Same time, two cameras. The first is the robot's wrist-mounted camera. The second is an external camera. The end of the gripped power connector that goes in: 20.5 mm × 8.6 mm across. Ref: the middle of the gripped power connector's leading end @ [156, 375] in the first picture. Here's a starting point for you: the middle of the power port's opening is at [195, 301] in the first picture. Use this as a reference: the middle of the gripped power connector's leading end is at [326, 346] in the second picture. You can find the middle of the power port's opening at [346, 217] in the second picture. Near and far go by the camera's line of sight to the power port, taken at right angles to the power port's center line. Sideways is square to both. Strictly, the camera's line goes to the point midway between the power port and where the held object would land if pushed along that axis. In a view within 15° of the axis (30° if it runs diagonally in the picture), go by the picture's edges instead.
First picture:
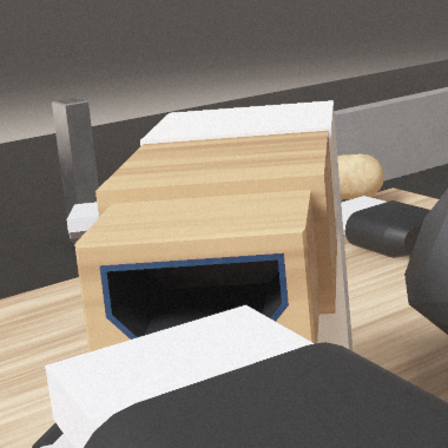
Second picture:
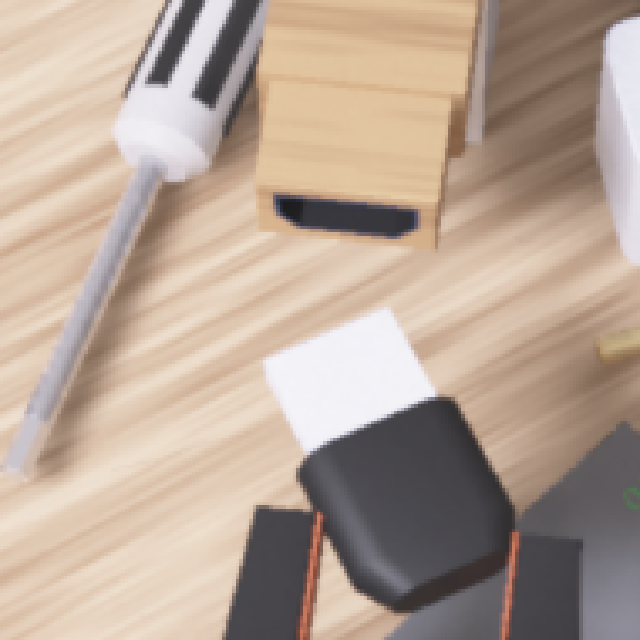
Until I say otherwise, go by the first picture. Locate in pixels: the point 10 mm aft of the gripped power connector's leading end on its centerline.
[196, 410]
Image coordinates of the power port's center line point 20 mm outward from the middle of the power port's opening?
[164, 377]
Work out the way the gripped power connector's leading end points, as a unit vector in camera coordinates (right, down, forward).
[-0.51, -0.05, 0.86]
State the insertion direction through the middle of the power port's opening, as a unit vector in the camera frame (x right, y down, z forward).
[0.03, -0.16, 0.99]
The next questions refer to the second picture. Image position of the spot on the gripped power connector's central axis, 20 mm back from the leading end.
[383, 453]
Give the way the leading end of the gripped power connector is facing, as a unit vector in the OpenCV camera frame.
[-0.43, -0.77, 0.47]
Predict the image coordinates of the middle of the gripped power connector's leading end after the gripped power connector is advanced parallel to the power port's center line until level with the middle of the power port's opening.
[346, 211]
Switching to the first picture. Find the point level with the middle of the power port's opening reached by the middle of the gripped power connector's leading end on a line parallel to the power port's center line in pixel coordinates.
[194, 287]
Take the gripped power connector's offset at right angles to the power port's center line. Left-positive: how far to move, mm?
-0.8 mm
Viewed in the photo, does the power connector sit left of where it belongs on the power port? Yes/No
Yes
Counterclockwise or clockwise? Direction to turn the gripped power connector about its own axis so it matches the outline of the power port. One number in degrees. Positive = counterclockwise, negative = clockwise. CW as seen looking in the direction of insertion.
-1.0
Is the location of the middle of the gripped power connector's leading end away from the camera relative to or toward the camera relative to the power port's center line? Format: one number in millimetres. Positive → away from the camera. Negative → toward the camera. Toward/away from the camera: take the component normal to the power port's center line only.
-1.6
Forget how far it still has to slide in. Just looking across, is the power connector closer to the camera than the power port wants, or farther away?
closer
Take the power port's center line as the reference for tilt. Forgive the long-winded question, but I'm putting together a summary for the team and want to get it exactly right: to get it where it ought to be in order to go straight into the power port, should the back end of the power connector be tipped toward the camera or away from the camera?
Away
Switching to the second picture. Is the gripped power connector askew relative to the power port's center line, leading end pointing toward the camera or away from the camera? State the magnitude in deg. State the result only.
5.9° away
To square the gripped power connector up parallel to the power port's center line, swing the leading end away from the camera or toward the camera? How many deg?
5.9° toward
